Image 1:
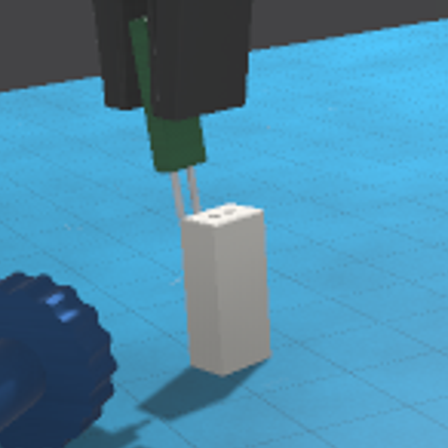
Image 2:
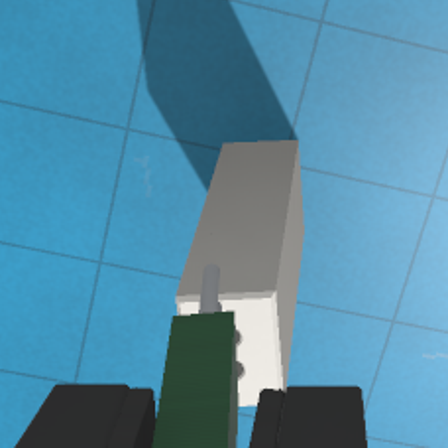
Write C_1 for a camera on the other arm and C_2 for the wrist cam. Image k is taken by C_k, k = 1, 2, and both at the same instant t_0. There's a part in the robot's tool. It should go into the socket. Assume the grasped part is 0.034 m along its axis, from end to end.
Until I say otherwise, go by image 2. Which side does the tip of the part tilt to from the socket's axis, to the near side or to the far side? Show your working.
Tip at (212, 289)
10 mm back along its center line: (205, 369)
If it were straight, that would be at (190, 374)
The difference has a component of 7.0 px to the near side
At about 11.15 px/mm, that's 7.0 / 11.15 = 0.6 mm
Its rear end leans asin(0.6 / 10) = 3° that way, so its tip points to the far side
So: Far side

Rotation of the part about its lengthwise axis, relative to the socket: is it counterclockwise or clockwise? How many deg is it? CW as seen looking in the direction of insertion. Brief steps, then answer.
Across its tip, its midline runs from (204, 289) to (220, 288)
Matched to the socket, that would run from (204, 290) to (220, 288)
So it's rolled about 2° clockwise
So: 2° clockwise

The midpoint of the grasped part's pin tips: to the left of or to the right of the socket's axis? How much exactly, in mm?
2.8 mm left

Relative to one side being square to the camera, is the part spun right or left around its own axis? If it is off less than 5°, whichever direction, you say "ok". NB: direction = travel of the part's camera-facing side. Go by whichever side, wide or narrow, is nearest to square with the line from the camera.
Left

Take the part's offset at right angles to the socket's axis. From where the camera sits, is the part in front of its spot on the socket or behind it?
in front

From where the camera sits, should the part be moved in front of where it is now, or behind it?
behind

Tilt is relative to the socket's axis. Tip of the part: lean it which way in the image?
Right
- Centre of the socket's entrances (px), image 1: (221, 213)
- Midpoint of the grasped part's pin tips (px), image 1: (189, 216)
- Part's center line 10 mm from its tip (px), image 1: (179, 159)
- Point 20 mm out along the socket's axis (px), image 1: (214, 100)
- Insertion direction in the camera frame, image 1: [0.11, 0.93, 0.36]
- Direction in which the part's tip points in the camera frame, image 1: [0.20, 0.94, 0.29]
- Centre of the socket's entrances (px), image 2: (230, 354)
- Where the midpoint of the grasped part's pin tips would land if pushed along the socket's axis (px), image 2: (215, 277)
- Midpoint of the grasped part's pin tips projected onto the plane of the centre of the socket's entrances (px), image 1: (190, 224)

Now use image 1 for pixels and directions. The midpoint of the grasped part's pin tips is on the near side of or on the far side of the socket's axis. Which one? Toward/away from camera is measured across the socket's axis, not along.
Near side

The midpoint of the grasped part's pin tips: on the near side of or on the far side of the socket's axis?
Near side
